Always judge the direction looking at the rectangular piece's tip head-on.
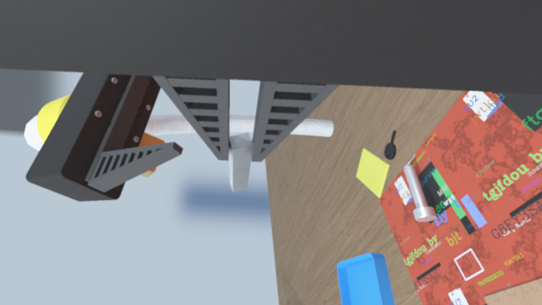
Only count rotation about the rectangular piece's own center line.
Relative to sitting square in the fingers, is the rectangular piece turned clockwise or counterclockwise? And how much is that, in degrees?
clockwise, 18°
